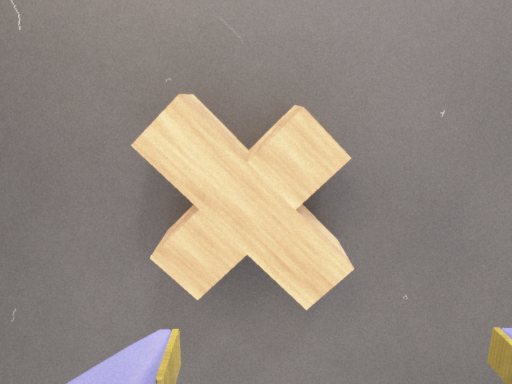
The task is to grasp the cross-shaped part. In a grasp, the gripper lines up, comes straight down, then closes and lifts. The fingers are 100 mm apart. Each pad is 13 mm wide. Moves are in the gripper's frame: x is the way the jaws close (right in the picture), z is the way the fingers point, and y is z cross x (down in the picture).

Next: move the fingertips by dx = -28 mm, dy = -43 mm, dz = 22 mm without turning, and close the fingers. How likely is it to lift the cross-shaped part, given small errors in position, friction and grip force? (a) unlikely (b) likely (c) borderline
b
